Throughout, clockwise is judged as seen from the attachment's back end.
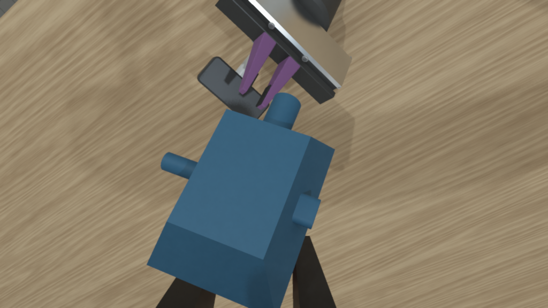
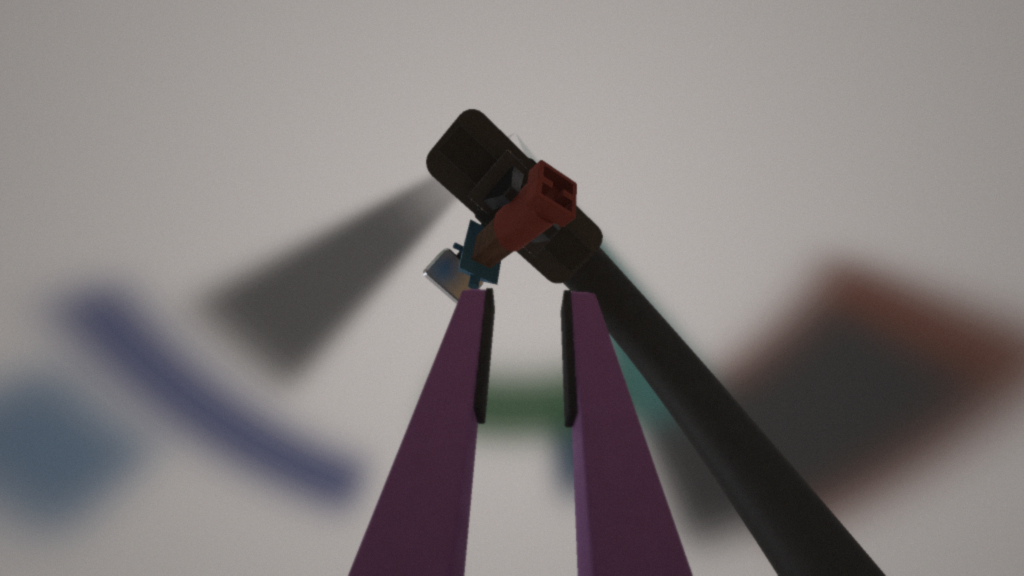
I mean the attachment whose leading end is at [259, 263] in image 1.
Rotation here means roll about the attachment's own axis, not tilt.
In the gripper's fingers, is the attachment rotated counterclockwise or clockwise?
Clockwise
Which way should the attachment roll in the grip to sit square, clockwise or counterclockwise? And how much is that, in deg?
Counterclockwise, 19 degrees
